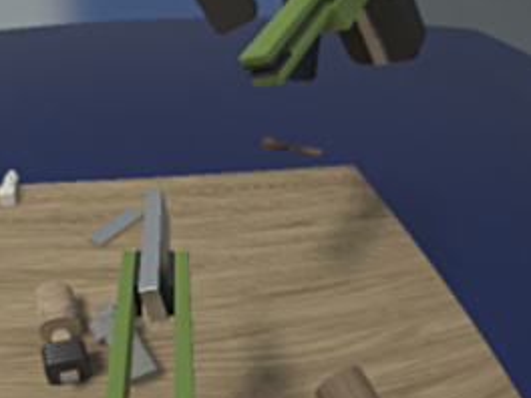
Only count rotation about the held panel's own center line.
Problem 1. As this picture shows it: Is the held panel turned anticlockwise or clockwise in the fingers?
Anticlockwise
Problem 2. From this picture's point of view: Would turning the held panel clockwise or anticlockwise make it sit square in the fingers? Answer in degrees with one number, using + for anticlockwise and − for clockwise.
-12.1
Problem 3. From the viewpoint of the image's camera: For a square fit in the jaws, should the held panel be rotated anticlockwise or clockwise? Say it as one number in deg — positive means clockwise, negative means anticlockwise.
12.1
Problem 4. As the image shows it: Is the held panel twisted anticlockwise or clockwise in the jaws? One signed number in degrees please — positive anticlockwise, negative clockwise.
12.1
